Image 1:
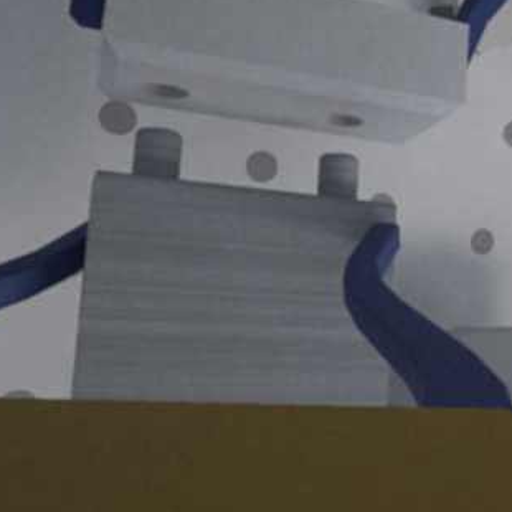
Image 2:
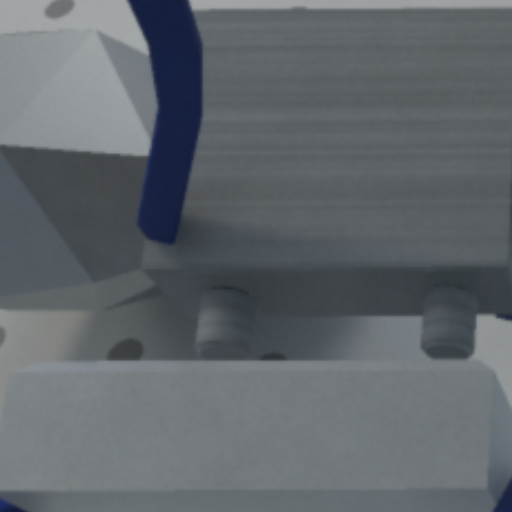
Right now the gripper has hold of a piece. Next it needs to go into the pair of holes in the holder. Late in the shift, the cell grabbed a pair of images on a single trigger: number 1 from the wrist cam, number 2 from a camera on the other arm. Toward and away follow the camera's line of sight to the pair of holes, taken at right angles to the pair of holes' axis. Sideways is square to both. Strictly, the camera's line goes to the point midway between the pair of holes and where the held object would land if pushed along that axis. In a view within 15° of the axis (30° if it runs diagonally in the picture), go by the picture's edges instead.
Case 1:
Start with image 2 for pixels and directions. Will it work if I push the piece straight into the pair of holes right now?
Yes. It's lined up and straight, so push it straight in.
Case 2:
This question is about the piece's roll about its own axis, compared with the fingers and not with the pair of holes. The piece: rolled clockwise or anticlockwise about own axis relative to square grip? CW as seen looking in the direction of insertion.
clockwise
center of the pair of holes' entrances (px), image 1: (256, 106)
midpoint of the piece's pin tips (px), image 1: (254, 144)
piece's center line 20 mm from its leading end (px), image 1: (245, 266)
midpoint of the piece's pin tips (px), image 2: (335, 355)
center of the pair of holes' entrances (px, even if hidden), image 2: (330, 401)
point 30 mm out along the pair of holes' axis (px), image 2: (353, 188)
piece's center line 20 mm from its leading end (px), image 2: (348, 213)
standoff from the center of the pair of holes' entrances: 6.4 mm
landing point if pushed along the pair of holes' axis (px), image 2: (330, 402)
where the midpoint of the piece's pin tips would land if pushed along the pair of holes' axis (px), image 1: (257, 106)
